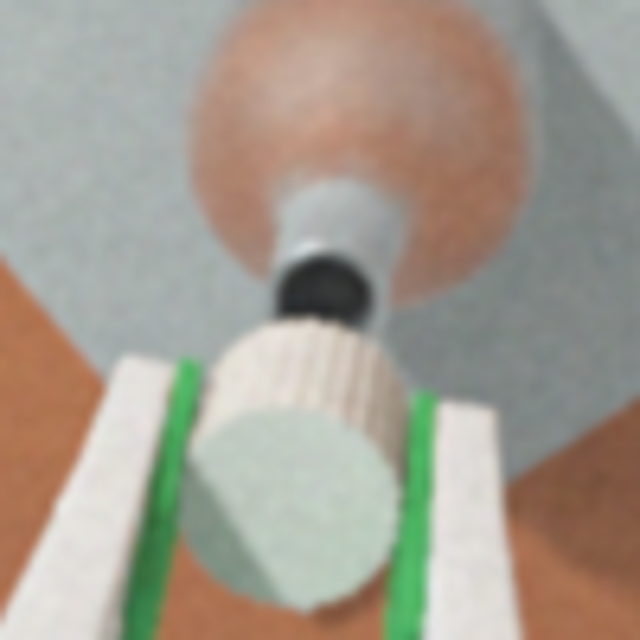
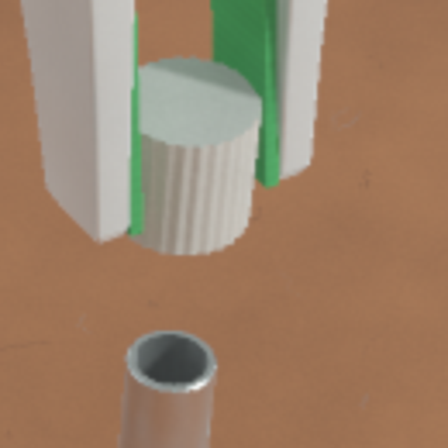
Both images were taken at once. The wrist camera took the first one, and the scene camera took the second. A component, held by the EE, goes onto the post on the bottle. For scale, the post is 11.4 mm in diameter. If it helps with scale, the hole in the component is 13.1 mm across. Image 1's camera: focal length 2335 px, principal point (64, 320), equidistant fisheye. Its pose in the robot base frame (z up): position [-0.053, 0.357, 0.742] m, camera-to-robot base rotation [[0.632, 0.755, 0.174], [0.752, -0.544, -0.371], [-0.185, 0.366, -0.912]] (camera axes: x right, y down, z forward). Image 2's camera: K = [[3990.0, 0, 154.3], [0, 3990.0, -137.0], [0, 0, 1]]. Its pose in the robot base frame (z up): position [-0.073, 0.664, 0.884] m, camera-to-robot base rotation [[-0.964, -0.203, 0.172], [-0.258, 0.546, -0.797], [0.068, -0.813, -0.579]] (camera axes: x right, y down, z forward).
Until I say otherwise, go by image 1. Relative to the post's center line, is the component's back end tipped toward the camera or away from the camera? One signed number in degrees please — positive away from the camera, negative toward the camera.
0.0
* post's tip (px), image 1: (324, 304)
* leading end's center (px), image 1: (307, 417)
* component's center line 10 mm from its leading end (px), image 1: (295, 469)
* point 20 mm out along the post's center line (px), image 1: (305, 389)
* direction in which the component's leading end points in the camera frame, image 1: [0.19, -0.37, 0.91]
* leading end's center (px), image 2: (179, 209)
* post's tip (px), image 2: (171, 359)
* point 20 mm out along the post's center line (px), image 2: (183, 239)
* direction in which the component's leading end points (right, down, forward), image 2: [-0.07, 0.81, 0.58]
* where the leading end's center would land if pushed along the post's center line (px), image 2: (165, 359)
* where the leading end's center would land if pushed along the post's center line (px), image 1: (331, 309)
